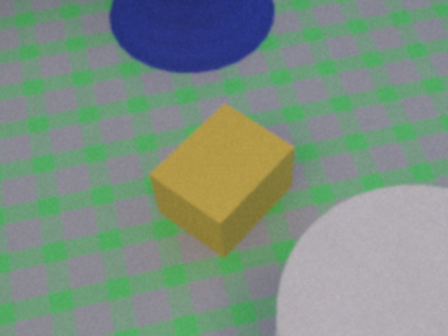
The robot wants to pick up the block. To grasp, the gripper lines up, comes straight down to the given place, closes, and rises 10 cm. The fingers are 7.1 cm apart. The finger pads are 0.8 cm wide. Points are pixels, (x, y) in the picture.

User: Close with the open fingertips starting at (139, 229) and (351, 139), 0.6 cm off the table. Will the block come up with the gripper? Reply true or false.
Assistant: true
